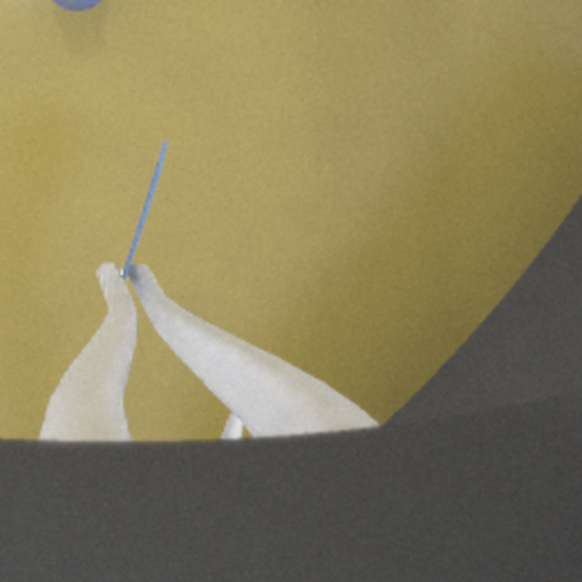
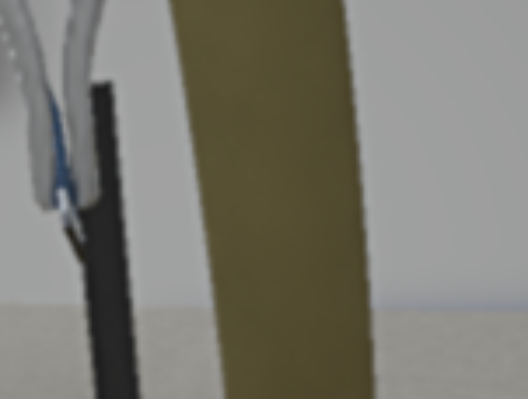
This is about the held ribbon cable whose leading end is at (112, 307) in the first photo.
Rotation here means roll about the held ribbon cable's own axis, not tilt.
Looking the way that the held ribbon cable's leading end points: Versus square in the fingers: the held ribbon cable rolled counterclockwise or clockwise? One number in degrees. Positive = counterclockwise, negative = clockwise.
-17
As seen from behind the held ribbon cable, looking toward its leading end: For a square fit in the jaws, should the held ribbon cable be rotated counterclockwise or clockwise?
counterclockwise
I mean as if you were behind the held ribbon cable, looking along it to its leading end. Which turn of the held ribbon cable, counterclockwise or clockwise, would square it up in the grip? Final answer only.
counterclockwise
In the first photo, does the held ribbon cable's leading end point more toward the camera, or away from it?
away
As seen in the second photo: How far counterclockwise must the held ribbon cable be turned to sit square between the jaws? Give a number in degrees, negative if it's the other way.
-17
